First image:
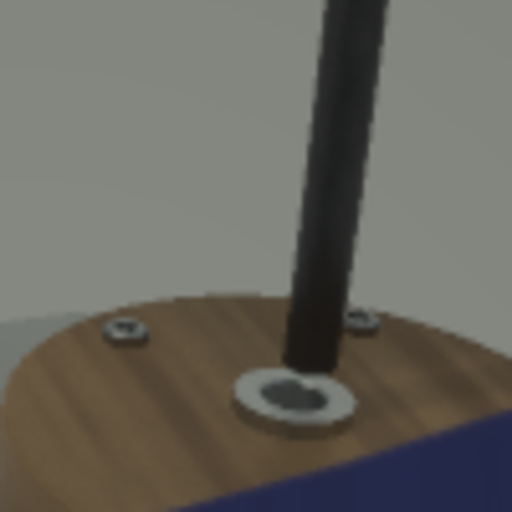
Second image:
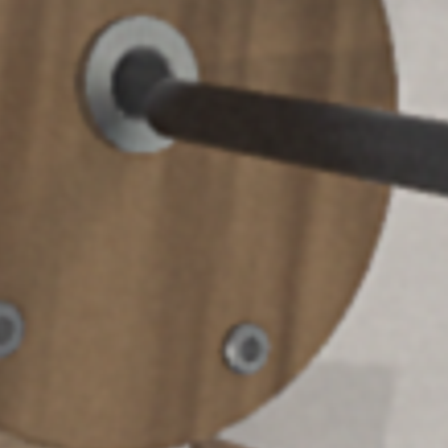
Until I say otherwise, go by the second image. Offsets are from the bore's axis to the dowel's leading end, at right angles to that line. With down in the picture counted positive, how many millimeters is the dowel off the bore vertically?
2.4 mm
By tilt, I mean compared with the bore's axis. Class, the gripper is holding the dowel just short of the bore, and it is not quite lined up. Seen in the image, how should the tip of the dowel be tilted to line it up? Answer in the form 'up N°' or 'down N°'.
down 6°
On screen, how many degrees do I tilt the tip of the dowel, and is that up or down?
6°, down
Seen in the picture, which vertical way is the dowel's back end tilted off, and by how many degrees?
Down, 6°
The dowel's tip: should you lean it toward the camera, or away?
toward
